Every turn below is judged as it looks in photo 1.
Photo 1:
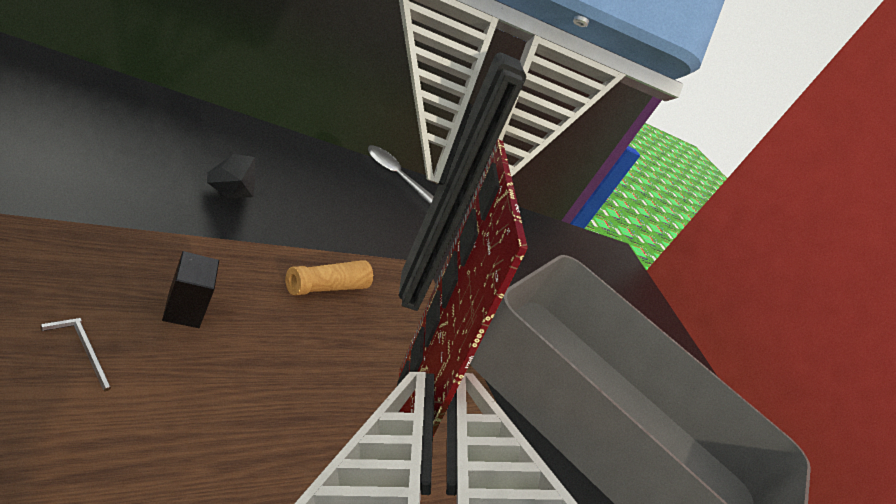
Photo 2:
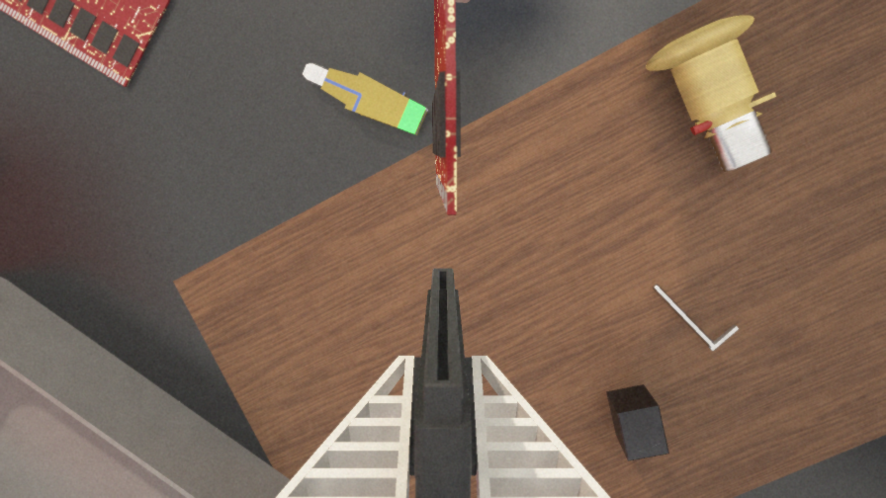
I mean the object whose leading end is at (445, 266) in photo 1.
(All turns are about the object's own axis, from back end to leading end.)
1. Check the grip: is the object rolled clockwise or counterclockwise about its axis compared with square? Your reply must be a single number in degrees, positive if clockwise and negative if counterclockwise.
19
